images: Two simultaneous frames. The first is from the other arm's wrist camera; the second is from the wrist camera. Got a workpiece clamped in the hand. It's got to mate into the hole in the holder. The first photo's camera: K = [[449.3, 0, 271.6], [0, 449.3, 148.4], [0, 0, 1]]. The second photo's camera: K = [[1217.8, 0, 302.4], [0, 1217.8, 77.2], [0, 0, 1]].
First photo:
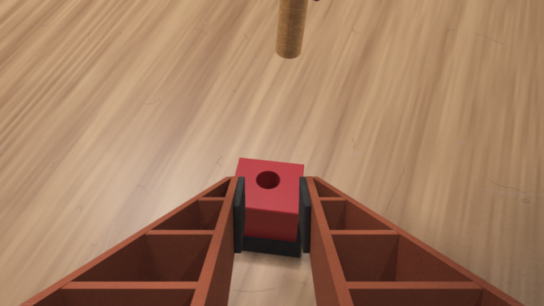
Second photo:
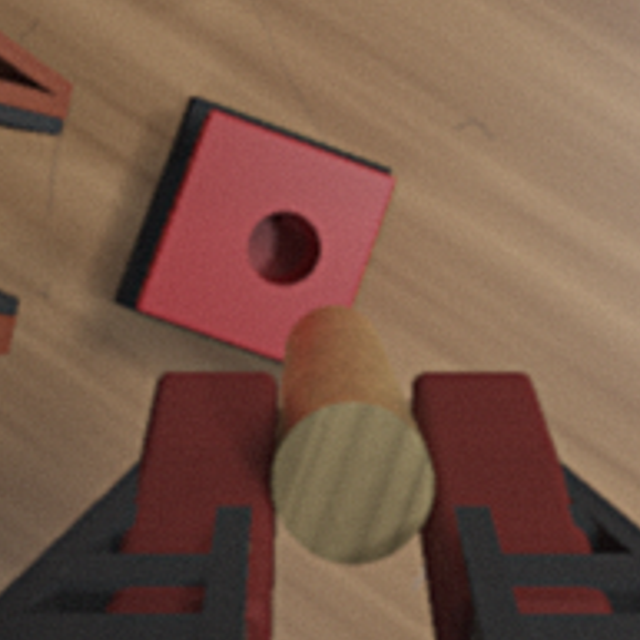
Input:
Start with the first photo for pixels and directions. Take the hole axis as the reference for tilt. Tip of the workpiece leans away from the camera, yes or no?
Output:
Yes
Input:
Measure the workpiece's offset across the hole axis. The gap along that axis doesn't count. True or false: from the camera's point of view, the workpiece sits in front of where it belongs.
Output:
True
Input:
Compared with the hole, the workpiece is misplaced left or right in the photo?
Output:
Right
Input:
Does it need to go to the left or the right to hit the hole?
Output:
left
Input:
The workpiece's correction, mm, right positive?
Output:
-5.7 mm
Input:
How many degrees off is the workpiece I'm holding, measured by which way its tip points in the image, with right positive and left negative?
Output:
-2.8°
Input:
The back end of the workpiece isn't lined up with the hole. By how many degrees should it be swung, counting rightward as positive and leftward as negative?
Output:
-2.8°
